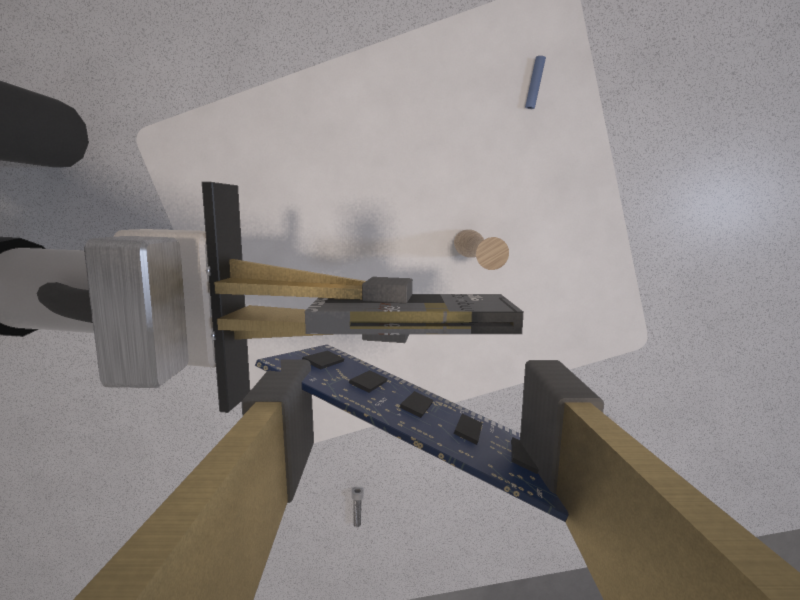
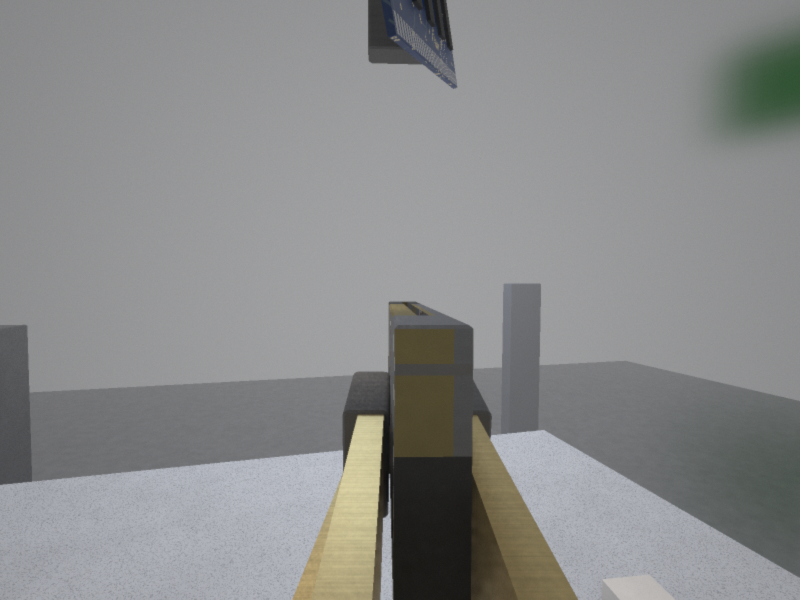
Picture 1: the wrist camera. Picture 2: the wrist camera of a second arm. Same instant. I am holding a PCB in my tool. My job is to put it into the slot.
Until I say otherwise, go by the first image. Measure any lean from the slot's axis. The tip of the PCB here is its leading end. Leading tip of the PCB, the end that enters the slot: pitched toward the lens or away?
Away
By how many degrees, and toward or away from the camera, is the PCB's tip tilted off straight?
16 degrees, away from the camera.
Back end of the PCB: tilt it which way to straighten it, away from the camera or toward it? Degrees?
Away from the camera, 16°
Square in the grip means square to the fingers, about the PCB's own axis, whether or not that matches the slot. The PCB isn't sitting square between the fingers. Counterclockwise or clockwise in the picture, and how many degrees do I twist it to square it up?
Counterclockwise, 22°
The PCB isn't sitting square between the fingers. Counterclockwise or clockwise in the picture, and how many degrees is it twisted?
Clockwise, 22°
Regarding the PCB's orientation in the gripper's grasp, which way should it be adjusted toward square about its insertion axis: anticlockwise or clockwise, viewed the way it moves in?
Anticlockwise
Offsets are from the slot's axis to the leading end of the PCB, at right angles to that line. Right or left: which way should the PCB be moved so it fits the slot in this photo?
right
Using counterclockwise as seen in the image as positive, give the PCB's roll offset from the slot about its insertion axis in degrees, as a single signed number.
-20
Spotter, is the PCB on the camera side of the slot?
No
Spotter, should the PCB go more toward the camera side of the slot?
Yes
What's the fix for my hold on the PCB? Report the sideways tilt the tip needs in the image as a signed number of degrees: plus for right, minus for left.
-12°
